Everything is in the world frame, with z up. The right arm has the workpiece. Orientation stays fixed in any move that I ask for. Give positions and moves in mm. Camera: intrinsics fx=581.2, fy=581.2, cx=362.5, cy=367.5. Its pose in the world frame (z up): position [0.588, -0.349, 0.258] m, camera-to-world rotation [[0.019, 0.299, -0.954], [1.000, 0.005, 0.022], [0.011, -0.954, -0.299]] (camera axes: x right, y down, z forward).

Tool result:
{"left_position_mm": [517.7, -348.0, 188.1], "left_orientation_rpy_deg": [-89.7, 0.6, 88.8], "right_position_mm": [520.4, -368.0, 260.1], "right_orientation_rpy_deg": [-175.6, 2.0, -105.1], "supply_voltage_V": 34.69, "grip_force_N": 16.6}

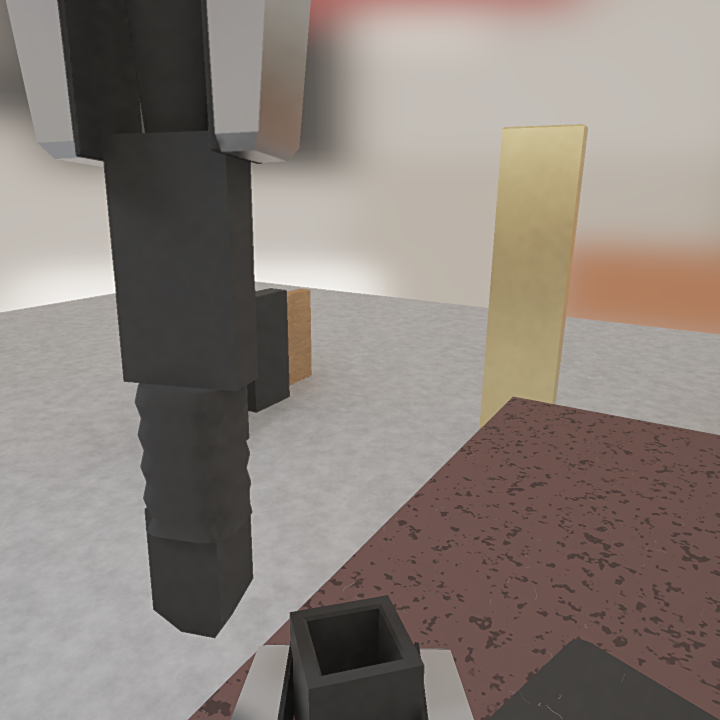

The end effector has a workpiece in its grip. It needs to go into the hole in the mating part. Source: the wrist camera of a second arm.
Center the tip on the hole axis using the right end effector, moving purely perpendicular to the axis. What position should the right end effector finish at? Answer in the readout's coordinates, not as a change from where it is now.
[520.5, -348.6, 260.3]
